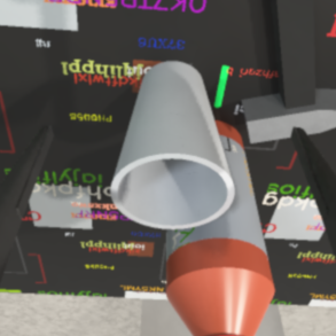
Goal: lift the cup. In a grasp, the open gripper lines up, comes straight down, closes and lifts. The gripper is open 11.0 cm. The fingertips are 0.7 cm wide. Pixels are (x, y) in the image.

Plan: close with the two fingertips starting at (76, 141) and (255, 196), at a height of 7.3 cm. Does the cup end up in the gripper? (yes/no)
yes
